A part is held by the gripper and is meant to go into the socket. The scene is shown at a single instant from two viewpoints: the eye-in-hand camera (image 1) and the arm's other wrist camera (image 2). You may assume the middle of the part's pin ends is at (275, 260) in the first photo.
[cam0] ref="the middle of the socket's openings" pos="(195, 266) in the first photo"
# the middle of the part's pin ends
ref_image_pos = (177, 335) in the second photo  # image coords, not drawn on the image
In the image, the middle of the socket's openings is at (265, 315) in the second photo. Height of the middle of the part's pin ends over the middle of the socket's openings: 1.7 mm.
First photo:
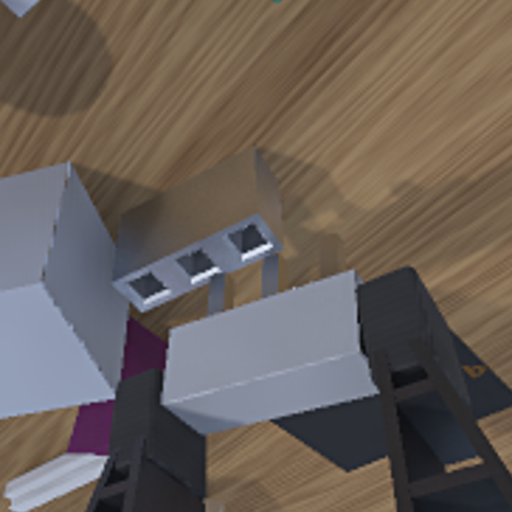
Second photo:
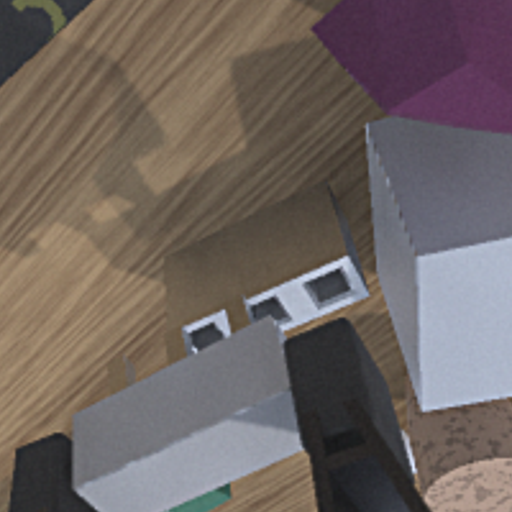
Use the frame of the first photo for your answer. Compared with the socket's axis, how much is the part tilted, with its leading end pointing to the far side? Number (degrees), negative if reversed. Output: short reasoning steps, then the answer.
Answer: Leading end at (275, 260)
30 mm back along its center line: (272, 395)
If it were straight, that would be at (285, 386)
The difference has a component of 10.2 px to the far side
At about 3.56 px/mm, that's 10.2 / 3.56 = 2.9 mm
Its back end leans asin(2.9 / 30) = 6° that way, so its leading end points to the near side
Answer: -6

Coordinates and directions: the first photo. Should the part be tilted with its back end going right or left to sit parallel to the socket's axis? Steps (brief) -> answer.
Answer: Leading end at (275, 260)
30 mm back along its center line: (272, 395)
If it were straight, that would be at (285, 386)
The difference has a component of 12.1 px left
At about 6.02 px/mm, that's 12.1 / 6.02 = 2.0 mm
Its back end leans asin(2.0 / 30) = 4° that way, so its leading end points right
Answer: Right

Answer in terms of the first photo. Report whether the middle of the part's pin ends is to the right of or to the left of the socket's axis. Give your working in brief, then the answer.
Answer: Leading end at (275, 260), socket at (195, 266)
Gap along the axis ≈ 1.7 mm
Pushed straight in, it lands at (274, 254)
Its miss has a component of 79.3 px right
Scale that way ≈ 5.07 px/mm
Offset = 79.3 / 5.07 = 15.6 mm
Answer: Right

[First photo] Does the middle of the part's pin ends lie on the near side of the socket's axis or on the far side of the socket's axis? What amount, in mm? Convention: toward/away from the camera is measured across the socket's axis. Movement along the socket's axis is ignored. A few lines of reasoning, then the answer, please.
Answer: The first photo: leading end at (275, 260), socket at (195, 266)
The second photo: leading end at (177, 335), socket at (265, 315)
Let g be the gap along the axis, d the offset away from the first photo's camera, and s the offset to the right in the first photo
s ≈ 15.6 mm
In the first photo it looks -1.6 mm out along the axis: 0.69 g + 0.72 d - 0.06 s = -1.6
In the second photo it looks 0.8 mm out along the axis: 0.7 g - 0.7 d - 0.15 s = 0.8
Solving: g = 1.8 mm, d = -2.7 mm
Answer: 2.7 mm to the near side
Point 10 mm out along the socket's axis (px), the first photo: (194, 303)
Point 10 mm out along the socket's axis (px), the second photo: (272, 357)
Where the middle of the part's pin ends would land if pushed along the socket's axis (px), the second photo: (177, 328)

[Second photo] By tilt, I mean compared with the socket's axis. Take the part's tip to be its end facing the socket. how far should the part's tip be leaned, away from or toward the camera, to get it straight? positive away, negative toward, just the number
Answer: -5°

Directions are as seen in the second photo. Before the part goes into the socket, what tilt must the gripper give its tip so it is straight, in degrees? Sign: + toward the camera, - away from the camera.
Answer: +5°
